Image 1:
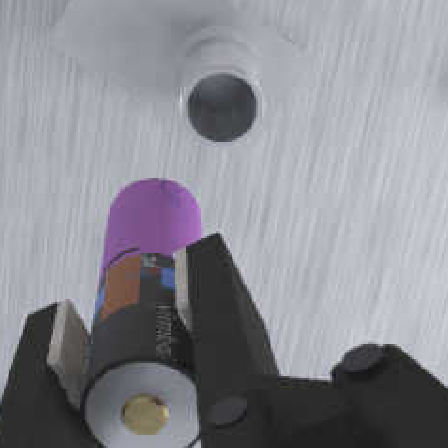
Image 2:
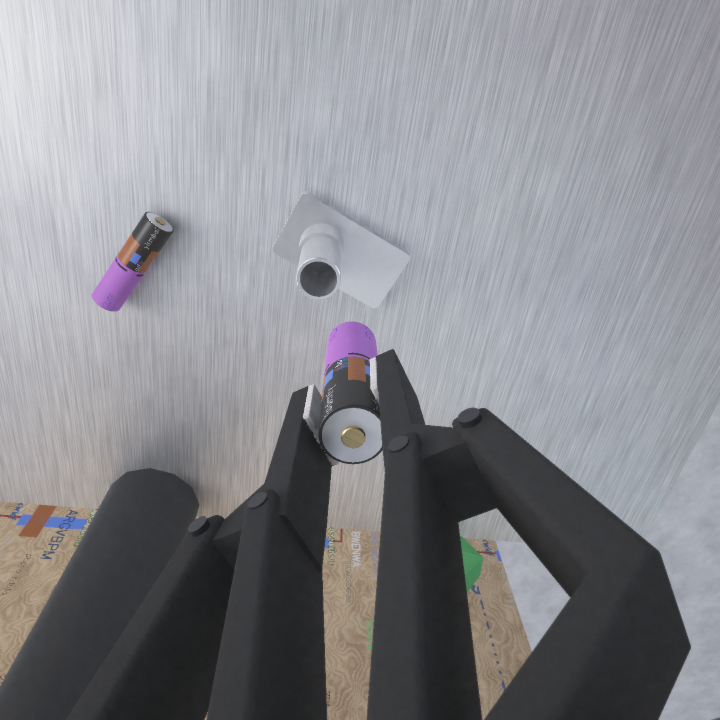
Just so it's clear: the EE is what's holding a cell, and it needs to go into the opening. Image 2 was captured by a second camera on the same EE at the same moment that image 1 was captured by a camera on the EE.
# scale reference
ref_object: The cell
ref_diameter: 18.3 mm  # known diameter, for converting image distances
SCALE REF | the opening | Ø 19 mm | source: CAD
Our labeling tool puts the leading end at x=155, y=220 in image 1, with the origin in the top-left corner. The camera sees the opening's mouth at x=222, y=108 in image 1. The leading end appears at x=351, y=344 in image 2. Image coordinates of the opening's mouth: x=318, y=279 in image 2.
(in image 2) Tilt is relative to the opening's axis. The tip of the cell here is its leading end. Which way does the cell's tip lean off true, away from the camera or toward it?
Away

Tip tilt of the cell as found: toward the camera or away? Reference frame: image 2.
As found, the tip is tilted 5.3° away from the camera.

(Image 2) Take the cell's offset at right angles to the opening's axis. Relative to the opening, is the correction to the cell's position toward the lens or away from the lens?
Away from the lens
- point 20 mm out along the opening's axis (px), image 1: x=224, y=125
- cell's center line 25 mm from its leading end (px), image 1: x=151, y=279
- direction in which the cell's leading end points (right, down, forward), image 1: [0.02, -0.44, 0.90]
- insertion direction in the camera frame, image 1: [0.03, -0.36, 0.93]
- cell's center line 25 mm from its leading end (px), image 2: x=352, y=372
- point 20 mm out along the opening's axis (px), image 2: x=317, y=294
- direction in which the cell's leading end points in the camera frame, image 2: [-0.02, -0.40, 0.92]
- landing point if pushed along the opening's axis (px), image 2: x=348, y=271
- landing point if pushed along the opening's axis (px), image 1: x=165, y=122
